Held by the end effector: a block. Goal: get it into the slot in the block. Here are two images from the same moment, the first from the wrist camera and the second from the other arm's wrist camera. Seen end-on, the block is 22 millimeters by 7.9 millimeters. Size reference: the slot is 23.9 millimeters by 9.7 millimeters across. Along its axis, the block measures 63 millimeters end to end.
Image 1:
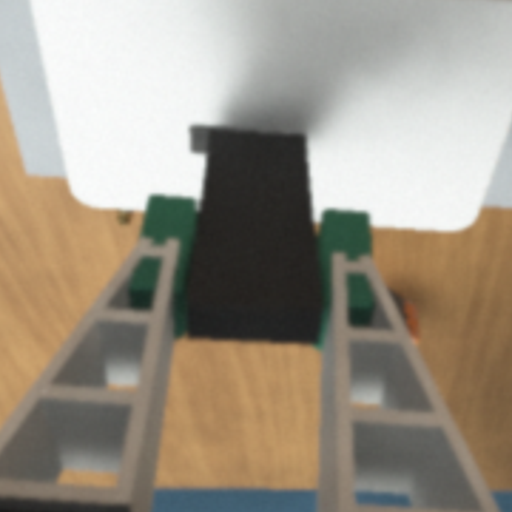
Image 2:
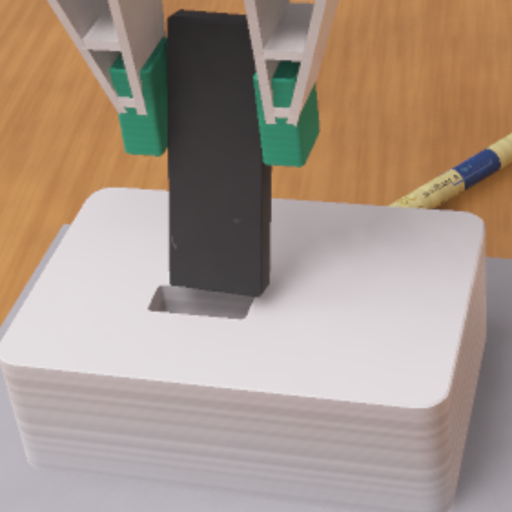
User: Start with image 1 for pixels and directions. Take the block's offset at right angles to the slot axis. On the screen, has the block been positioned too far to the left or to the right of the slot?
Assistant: It has been positioned too far to the right.

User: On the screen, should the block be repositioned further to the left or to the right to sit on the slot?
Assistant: It should be repositioned further to the left.

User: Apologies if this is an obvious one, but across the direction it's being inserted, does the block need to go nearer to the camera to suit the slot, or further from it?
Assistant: further

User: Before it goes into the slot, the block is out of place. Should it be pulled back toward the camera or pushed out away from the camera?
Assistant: Pushed out

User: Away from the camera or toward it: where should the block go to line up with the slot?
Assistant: Away from it

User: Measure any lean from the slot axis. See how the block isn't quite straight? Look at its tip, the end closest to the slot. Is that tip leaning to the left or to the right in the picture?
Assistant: Left

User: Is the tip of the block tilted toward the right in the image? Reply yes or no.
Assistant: no

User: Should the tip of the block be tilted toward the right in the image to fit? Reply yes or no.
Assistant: yes

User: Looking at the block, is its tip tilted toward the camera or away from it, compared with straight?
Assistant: away

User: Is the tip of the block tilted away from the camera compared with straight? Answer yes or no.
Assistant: yes

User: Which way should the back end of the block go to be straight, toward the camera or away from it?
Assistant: Away from the camera, by 16°.
